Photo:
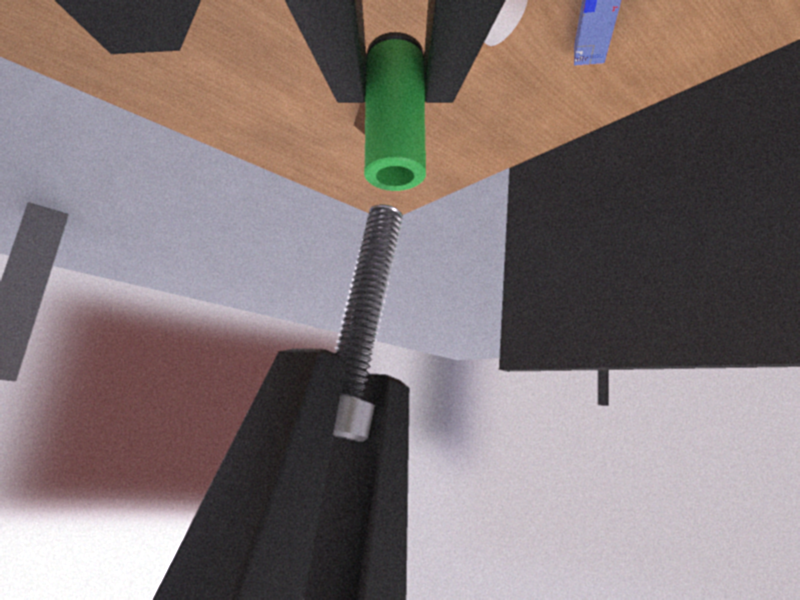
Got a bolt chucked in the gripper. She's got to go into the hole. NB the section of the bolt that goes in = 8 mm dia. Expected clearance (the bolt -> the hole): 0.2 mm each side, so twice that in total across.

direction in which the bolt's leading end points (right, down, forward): [0.20, -0.93, 0.33]

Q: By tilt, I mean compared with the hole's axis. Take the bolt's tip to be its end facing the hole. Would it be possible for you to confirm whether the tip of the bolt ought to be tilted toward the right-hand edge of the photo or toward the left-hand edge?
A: It ought to be tilted toward the left-hand edge.

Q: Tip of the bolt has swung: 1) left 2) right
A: 2
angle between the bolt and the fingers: 0.0°
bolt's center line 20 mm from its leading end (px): (367, 296)
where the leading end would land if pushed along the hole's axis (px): (386, 185)

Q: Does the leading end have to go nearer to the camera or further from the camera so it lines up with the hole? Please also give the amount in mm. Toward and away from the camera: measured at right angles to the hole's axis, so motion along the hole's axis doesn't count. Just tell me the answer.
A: 4.1 mm nearer

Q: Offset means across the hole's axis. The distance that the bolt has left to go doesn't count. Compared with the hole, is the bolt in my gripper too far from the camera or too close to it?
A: It's too far from the camera.
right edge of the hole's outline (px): (414, 176)
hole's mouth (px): (395, 176)
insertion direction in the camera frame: [0.00, -0.96, 0.27]
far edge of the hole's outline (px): (394, 186)
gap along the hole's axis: 6.7 mm

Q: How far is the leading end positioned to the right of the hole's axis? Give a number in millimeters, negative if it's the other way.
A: -1.9

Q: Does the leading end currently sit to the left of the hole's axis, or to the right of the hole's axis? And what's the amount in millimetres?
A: 1.9 mm left
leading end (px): (386, 213)

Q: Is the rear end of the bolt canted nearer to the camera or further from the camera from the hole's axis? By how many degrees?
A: 3.4° nearer
